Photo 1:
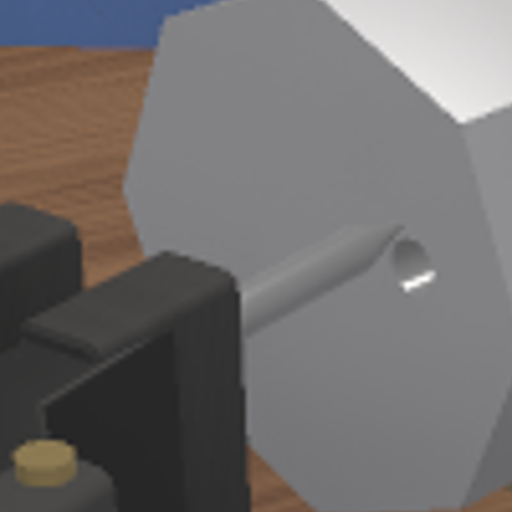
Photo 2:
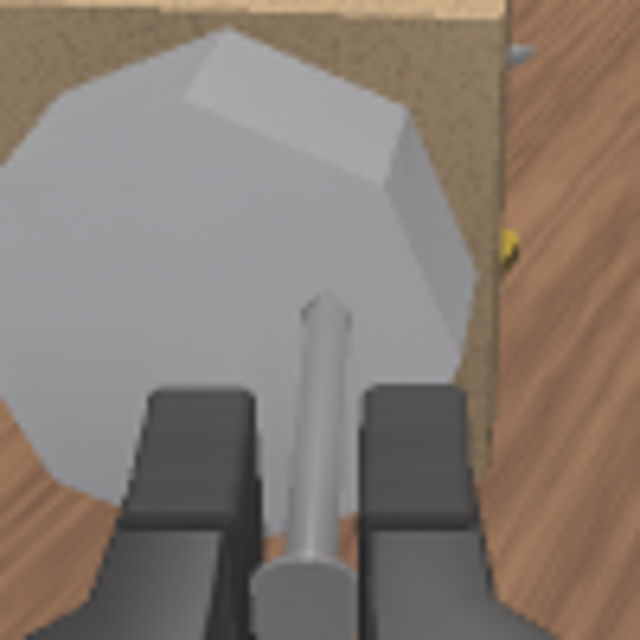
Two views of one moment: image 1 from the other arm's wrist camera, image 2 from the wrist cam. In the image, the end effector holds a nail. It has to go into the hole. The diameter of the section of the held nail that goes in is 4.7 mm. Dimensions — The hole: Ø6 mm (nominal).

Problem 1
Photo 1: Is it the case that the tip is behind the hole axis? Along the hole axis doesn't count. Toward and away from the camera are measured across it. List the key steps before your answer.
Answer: Photo 1: tip at (398, 226), hole at (412, 266)
Photo 2: tip at (329, 290), hole at (326, 320)
Let g be the gap along the axis, d the offset away from photo 1's camera, and s the offset downward in photo 1
s ≈ -4.2 mm
In photo 1 it looks -0.3 mm out along the axis: 0.75 g + 0.66 d + 0.01 s = -0.3
In photo 2 it looks -0.7 mm across the axis (right is positive): -0.65 d + 0.76 s = -0.7
Solving: g = 3.0 mm, d = -3.8 mm
=> No
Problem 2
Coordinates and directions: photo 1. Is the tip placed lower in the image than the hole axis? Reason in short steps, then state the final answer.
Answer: Tip at (398, 226), hole at (412, 266)
Gap along the axis ≈ 3.0 mm
Pushed straight in, it lands at (418, 218)
Its miss has a component of 42.2 px toward the top of the picture
Scale that way ≈ 10.03 px/mm
Offset = 42.2 / 10.03 = 4.2 mm
=> No
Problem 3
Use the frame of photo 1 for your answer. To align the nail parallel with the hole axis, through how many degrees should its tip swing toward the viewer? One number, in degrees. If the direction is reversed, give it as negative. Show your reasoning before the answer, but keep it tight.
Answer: Tip at (398, 226)
20 mm back along its center line: (274, 294)
If it were straight, that would be at (254, 286)
The difference has a component of 13.6 px toward the viewer
At about 6.47 px/mm, that's 13.6 / 6.47 = 2.1 mm
Its rear end leans asin(2.1 / 20) = 6° that way, so its tip points away from the viewer
=> 6
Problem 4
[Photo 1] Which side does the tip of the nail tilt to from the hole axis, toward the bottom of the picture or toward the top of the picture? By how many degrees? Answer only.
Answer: 4° up
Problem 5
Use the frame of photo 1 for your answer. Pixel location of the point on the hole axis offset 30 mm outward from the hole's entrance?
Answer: (197, 359)
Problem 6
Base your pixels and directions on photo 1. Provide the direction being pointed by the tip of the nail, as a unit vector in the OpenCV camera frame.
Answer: [0.55, -0.48, 0.68]
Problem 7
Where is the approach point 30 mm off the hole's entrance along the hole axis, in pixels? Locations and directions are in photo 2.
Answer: (277, 469)
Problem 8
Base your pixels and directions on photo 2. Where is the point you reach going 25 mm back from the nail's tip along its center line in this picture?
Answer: (320, 413)
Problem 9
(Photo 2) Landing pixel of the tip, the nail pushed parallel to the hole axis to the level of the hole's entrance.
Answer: (333, 277)
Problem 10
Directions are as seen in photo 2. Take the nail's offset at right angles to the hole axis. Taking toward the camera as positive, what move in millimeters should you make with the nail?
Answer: -5.6 mm
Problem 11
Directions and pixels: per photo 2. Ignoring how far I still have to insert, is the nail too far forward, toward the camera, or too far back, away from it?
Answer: It's too far forward.
